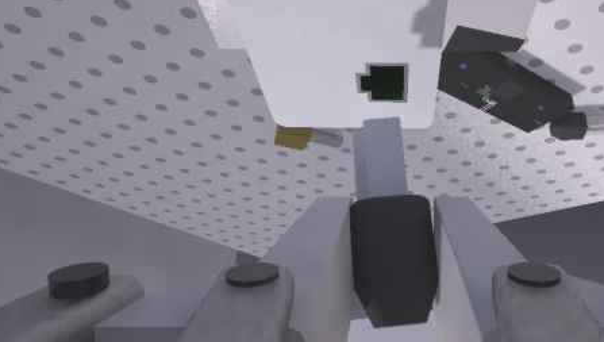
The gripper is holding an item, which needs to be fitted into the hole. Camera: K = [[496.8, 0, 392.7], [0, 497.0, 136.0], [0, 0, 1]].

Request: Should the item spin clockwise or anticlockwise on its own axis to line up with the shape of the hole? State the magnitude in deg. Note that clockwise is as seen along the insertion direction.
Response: 0 degrees
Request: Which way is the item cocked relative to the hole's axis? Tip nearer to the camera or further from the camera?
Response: nearer
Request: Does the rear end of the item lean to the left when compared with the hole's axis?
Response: no
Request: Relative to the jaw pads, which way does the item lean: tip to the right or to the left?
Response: left
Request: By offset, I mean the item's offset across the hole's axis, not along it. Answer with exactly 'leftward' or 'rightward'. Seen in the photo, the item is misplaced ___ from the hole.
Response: leftward
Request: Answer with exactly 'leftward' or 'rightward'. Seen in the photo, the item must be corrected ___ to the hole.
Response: rightward
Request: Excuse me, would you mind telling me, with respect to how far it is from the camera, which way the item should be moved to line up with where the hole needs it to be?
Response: Farther from the camera
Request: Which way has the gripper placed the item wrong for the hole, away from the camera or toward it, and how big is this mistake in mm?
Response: Toward the camera, 6.1 mm.
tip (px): (381, 130)
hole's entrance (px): (387, 83)
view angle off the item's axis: 67 degrees
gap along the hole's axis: 15.5 mm
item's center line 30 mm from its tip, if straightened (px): (376, 292)
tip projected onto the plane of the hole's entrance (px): (384, 65)
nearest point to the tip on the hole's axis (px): (385, 146)
